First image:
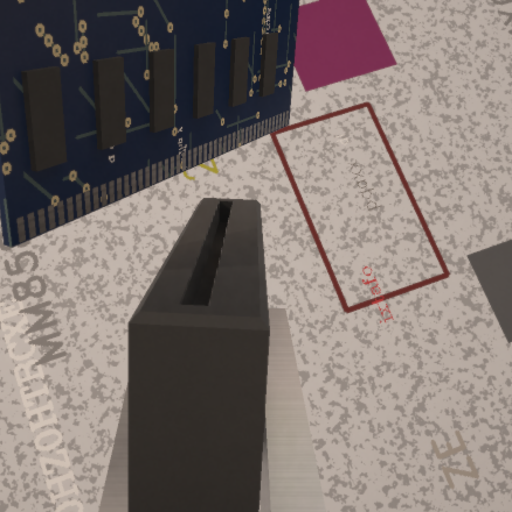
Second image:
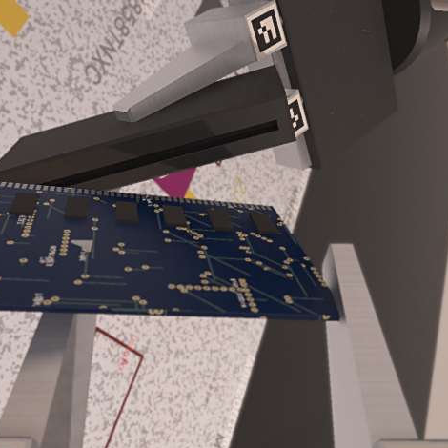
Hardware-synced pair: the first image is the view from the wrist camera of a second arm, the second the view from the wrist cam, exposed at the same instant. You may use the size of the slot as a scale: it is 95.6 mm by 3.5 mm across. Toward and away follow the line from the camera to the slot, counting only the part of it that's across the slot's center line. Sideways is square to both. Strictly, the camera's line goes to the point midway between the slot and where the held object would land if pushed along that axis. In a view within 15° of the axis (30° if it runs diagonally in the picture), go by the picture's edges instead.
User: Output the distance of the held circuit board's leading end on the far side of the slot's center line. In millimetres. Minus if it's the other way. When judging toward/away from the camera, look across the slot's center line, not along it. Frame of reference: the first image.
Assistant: +2.3
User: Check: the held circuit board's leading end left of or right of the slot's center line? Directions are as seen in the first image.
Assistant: left
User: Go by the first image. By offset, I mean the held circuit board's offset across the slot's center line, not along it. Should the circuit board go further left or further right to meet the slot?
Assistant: right
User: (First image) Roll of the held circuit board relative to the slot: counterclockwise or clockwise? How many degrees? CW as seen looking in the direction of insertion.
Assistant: 26° clockwise
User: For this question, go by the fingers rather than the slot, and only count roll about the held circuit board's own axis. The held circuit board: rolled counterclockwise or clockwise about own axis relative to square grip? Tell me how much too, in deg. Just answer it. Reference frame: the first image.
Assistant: 9° clockwise
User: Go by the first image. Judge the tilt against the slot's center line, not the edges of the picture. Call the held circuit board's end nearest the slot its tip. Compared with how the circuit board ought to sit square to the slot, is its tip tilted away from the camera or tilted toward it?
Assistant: Away from the camera
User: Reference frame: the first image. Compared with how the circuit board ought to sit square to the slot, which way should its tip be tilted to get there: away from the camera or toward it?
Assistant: Toward it
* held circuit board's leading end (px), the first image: (188, 168)
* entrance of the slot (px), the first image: (216, 233)
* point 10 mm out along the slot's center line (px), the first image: (217, 183)
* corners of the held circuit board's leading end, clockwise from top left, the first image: (16, 240), (279, 126), (285, 127), (24, 243)
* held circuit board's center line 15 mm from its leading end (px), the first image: (189, 90)
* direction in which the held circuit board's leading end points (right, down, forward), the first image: [-0.04, 0.89, 0.45]
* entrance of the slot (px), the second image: (139, 162)
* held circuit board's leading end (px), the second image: (134, 195)
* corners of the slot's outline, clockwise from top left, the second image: (10, 192), (274, 120), (276, 130), (14, 200)
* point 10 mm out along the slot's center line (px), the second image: (134, 174)
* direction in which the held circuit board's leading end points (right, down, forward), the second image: [-0.20, -0.44, 0.88]
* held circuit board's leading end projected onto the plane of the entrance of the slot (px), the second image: (140, 179)
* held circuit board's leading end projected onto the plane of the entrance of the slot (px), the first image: (186, 230)
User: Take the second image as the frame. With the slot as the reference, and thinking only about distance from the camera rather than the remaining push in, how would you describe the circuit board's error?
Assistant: Further from the camera than the target
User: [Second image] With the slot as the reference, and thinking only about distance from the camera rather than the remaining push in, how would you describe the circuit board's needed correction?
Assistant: Closer to the camera
